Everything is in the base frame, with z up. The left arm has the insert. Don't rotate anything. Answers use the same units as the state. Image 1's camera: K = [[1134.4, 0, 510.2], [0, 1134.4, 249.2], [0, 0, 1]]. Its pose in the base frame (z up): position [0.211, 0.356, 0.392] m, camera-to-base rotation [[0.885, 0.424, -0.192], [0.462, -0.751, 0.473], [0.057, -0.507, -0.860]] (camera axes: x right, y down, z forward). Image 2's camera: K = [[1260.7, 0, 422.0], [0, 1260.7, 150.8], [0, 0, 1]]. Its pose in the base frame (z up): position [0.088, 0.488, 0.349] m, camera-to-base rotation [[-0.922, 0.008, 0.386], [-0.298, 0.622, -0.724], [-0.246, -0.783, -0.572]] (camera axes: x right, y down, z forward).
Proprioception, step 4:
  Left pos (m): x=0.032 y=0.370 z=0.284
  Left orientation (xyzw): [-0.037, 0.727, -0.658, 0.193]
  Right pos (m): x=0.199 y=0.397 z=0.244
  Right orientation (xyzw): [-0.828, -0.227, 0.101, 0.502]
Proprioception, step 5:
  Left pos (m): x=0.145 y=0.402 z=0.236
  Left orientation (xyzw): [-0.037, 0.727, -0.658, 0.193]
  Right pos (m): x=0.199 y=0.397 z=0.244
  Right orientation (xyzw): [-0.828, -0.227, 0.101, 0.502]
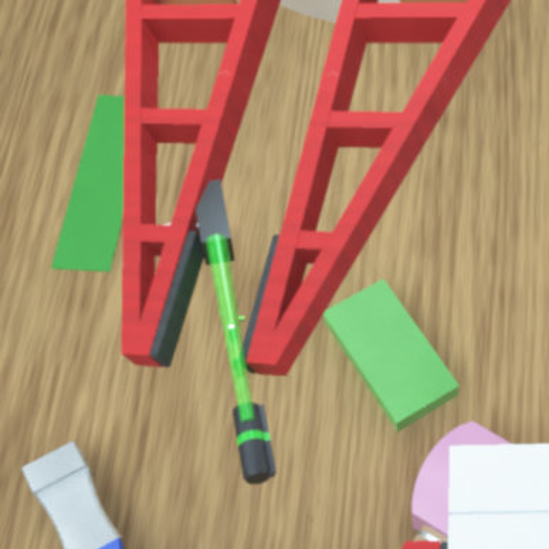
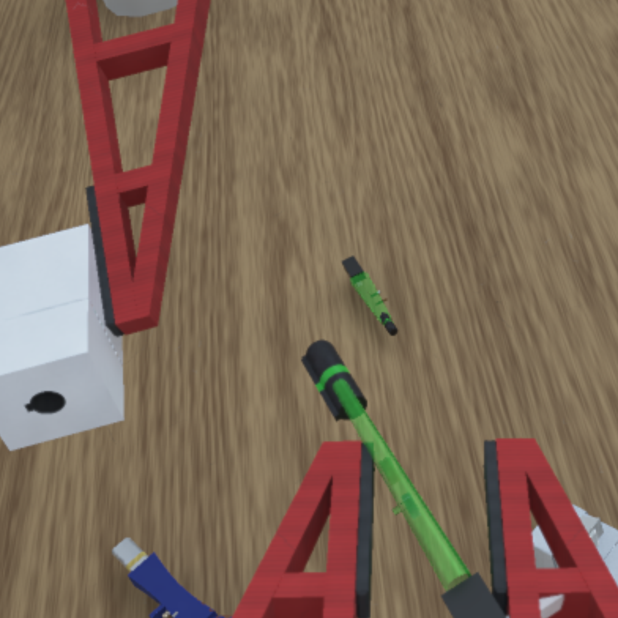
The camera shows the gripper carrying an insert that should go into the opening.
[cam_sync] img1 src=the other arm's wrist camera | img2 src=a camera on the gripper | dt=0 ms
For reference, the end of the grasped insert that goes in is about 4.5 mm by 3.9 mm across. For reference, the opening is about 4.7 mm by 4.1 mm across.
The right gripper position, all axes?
x=0.199 y=0.397 z=0.244
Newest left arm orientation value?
[-0.037, 0.727, -0.658, 0.193]
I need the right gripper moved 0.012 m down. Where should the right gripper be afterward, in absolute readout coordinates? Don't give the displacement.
x=0.199 y=0.397 z=0.232
